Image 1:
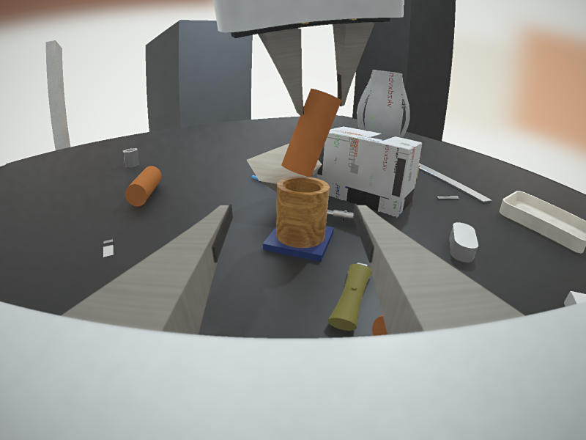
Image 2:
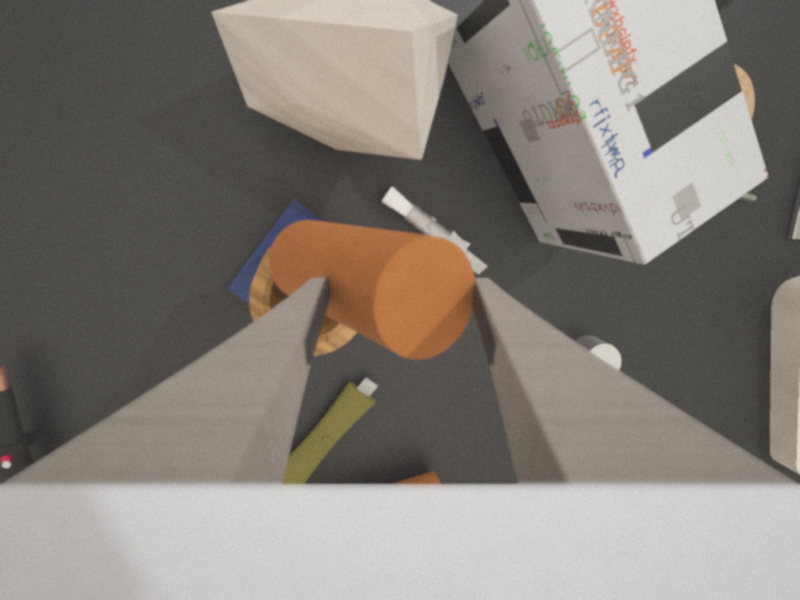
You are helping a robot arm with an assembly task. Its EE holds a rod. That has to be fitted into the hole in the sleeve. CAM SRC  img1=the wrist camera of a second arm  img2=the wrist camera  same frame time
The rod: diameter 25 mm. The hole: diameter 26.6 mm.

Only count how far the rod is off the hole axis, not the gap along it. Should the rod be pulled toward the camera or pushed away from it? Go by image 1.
pulled

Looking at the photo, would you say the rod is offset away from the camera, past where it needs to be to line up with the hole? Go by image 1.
Yes

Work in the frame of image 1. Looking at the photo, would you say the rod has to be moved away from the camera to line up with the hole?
No

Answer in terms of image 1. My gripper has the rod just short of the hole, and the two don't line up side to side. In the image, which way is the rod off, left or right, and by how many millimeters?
Left, 6 mm

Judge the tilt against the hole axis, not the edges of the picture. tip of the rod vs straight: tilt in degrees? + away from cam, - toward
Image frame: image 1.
-9°

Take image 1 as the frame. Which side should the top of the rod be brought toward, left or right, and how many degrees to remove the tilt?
Left, 18°
